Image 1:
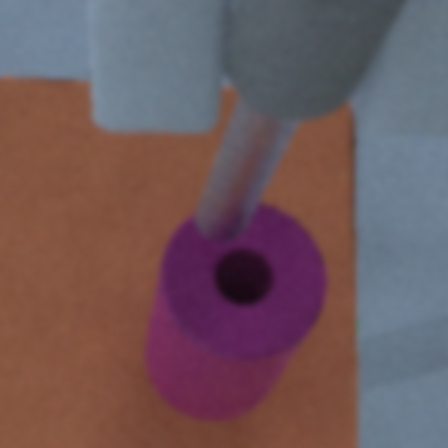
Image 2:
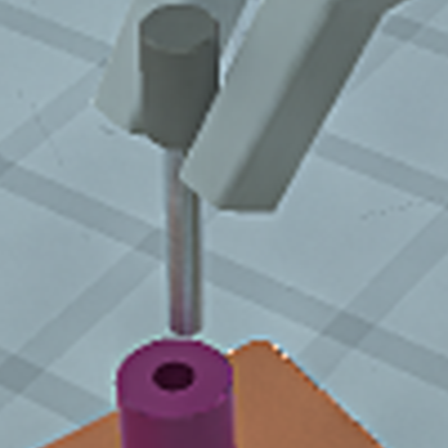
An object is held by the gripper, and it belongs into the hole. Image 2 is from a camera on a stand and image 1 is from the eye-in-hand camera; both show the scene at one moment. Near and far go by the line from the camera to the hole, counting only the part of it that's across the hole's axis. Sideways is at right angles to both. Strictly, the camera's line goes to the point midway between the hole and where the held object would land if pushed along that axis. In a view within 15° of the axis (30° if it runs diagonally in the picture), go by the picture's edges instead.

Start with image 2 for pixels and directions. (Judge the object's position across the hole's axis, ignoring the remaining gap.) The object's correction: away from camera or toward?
Toward the camera.

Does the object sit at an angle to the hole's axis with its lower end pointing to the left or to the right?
Left

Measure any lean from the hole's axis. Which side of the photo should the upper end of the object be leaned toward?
The left.

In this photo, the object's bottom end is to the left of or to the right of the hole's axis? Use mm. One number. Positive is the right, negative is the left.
2

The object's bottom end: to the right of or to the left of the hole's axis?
Right

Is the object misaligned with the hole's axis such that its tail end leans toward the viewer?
Yes

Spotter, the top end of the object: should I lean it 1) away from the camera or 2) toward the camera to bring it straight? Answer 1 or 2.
1

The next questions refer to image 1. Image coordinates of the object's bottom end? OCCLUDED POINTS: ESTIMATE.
(220, 218)

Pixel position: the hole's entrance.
(243, 276)

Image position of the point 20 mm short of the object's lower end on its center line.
(255, 140)

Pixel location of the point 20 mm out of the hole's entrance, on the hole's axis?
(270, 210)

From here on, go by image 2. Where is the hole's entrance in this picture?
(174, 376)

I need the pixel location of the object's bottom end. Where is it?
(186, 326)

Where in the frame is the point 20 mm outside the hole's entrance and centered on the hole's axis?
(166, 266)

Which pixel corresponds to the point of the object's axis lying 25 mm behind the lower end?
(183, 188)

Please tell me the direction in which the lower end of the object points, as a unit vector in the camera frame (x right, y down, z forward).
[0.01, 0.73, 0.68]

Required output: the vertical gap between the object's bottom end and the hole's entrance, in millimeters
5

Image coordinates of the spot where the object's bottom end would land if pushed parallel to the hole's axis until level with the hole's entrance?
(188, 352)

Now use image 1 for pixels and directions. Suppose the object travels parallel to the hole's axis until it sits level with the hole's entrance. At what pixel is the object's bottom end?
(215, 234)

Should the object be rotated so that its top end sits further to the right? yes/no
no

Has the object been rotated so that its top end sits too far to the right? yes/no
yes
